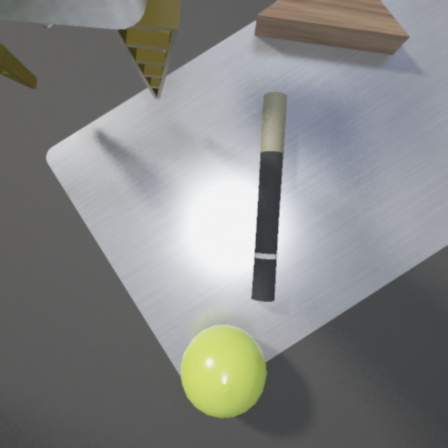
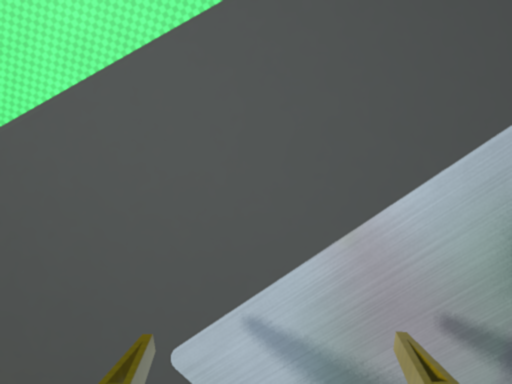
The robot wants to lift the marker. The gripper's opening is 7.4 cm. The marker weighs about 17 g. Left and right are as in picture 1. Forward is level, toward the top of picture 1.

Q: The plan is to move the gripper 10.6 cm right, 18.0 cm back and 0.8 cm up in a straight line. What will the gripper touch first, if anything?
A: The ball
